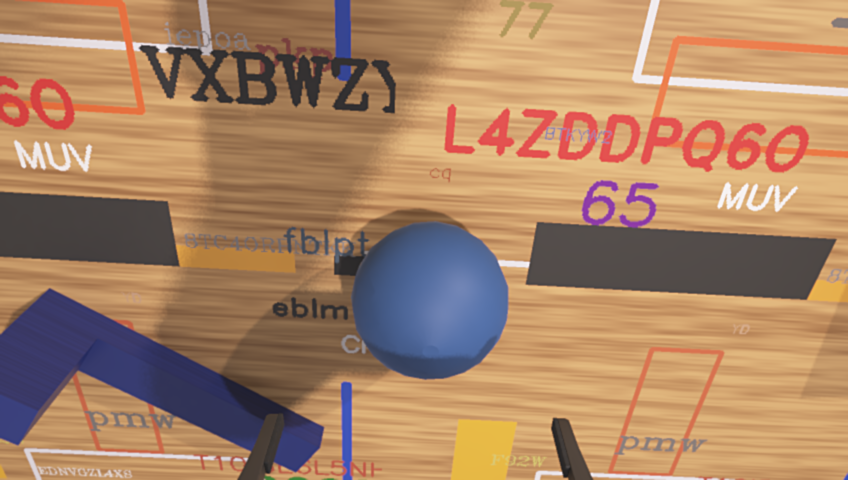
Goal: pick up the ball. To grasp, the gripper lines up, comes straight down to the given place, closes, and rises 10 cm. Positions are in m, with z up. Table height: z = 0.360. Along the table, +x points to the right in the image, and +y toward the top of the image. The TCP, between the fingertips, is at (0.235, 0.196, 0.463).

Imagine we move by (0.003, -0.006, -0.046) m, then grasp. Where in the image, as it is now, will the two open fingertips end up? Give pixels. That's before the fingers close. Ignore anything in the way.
(323, 332) and (533, 335)

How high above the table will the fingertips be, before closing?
0.057 m

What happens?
It slips out of the fingers as they lift.

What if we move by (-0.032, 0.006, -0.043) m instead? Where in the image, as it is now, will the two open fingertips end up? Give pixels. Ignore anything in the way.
(217, 311) and (437, 314)

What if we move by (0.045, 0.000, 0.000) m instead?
(440, 419) and (707, 423)

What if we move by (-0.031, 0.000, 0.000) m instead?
(174, 418) and (442, 422)

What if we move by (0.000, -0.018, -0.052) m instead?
(320, 346) and (519, 349)

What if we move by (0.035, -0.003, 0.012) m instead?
(404, 462) and (688, 466)

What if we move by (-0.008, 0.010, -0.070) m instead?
(300, 262) and (498, 265)
